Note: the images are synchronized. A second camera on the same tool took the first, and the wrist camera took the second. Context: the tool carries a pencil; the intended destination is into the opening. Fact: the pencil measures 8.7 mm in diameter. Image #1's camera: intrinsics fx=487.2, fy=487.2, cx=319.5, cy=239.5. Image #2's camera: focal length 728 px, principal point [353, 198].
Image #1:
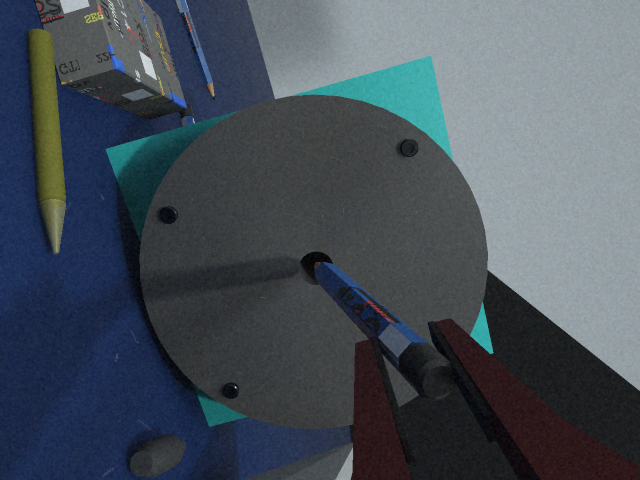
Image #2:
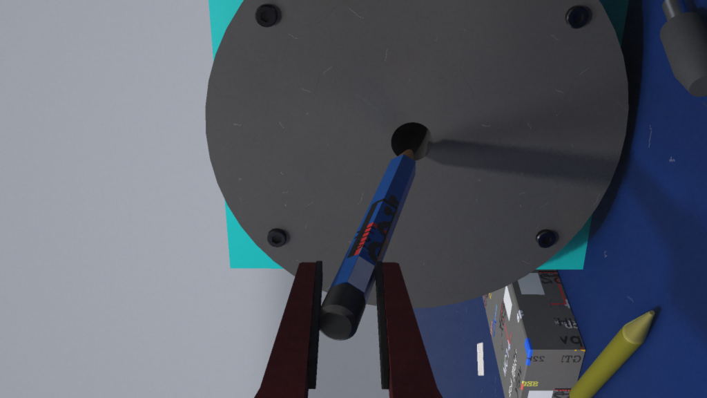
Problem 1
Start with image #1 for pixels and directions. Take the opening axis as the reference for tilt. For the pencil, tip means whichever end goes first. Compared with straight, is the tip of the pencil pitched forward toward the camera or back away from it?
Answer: The tip is pitched back away from the camera.
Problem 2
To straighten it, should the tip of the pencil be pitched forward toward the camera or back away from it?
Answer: The tip should be pitched forward toward the camera.
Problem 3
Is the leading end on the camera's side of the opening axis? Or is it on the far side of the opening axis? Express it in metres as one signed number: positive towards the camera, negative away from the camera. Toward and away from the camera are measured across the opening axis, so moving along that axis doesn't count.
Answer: 0.002
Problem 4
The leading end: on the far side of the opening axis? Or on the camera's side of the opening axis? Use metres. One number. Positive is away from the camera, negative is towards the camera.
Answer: -0.002
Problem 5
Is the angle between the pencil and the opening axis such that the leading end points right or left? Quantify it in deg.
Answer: Left, 13°
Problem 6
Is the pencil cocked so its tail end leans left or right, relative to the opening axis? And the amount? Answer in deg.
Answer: Right, 13°
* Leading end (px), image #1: [315, 263]
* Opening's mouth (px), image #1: [316, 268]
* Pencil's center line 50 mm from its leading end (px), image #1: [356, 302]
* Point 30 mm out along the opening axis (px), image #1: [317, 294]
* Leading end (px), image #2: [411, 148]
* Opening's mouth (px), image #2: [411, 142]
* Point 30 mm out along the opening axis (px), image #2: [419, 181]
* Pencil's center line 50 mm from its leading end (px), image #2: [381, 217]
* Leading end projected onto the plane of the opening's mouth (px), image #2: [411, 148]
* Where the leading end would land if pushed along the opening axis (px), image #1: [315, 262]
